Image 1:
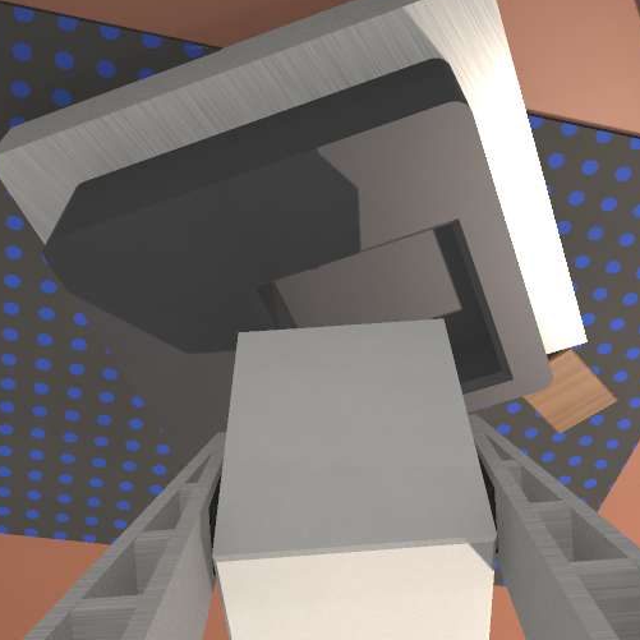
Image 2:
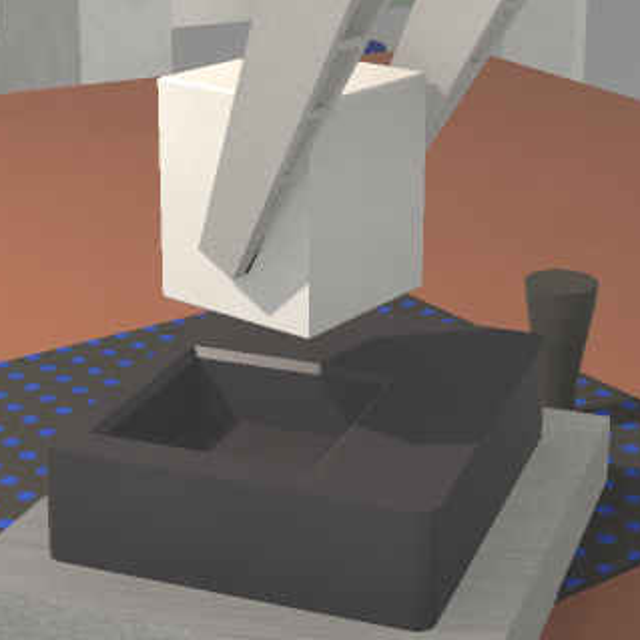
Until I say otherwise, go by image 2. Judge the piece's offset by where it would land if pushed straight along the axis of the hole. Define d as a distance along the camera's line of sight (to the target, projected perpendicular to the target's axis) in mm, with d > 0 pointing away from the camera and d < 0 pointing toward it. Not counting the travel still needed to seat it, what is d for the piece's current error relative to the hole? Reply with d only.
5
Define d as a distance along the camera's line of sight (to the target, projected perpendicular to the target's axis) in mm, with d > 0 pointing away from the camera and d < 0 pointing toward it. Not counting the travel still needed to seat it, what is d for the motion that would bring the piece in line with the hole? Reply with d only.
-5
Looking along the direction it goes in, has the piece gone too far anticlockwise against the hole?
No
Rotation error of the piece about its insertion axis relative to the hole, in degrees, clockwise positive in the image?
+17
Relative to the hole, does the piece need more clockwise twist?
No.
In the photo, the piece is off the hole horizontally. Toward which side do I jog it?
The left side
